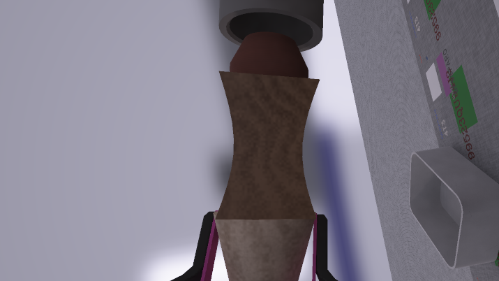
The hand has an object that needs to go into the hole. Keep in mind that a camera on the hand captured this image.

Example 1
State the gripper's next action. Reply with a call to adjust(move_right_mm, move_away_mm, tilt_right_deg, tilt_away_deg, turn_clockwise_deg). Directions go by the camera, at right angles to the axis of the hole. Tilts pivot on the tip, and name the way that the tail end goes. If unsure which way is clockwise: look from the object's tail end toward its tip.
adjust(0.4, -0.2, 0, 0, 0)
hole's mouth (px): [272, 34]
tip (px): [270, 43]
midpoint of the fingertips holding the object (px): [267, 215]
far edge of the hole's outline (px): [271, 50]
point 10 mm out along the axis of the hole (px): [271, 64]
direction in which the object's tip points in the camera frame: [0.02, -1.00, 0.00]
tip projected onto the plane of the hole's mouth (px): [270, 34]
